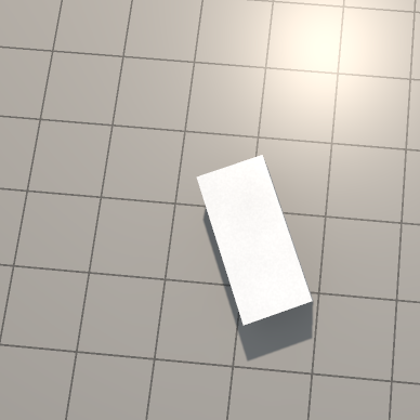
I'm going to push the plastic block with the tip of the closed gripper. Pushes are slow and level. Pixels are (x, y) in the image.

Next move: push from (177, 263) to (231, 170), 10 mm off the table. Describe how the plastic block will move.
It slides, and turns clockwise by about 30° (seen from above).
